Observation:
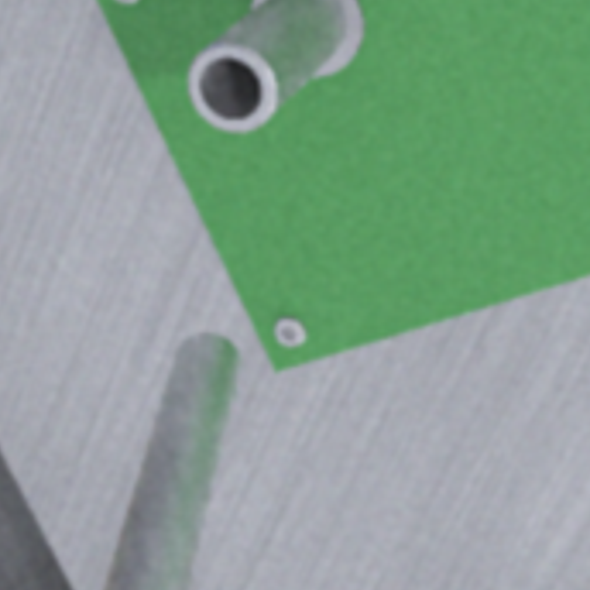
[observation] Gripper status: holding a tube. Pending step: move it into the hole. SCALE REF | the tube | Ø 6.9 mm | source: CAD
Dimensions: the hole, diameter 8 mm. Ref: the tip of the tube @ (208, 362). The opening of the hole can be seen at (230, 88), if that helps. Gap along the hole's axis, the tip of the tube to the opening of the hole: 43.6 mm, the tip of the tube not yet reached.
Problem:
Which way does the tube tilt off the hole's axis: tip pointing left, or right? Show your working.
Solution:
Tip at (208, 362)
30 mm back along its center line: (165, 518)
If it were straight, that would be at (86, 508)
The difference has a component of 75.7 px right
At about 10.65 px/mm, that's 75.7 / 10.65 = 7.1 mm
Its rear end leans asin(7.1 / 30) = 14° that way, so its tip points left
Answer: left

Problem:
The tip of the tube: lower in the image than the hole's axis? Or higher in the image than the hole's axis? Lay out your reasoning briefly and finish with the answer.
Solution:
Tip at (208, 362), hole at (230, 88)
Gap along the axis ≈ 43.6 mm
Pushed straight in, it lands at (338, 206)
Its miss has a component of 109.4 px down in the image
Scale that way ≈ 7.83 px/mm
Offset = 109.4 / 7.83 = 14.0 mm
Answer: lower

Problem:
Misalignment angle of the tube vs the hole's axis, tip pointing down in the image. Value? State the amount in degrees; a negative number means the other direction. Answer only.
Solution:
-1
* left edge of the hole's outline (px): (199, 86)
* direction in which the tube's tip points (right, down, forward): [-0.01, -0.38, 0.92]
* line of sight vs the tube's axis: 28 deg
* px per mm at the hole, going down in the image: 8.0
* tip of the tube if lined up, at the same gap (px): (78, 224)
